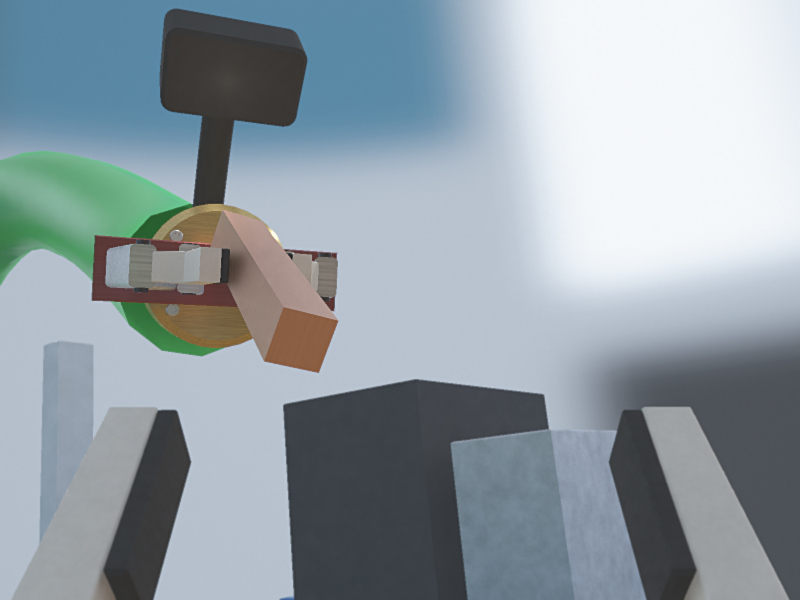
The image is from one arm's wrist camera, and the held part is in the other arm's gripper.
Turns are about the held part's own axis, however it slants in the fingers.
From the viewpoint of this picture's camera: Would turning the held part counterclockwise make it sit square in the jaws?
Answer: Yes
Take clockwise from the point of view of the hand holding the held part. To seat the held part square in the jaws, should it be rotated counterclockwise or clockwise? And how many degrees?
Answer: 12 degrees clockwise
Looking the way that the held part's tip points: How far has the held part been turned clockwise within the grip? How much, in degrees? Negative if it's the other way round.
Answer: -12
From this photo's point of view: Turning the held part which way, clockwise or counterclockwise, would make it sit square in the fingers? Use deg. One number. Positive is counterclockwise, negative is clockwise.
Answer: 12
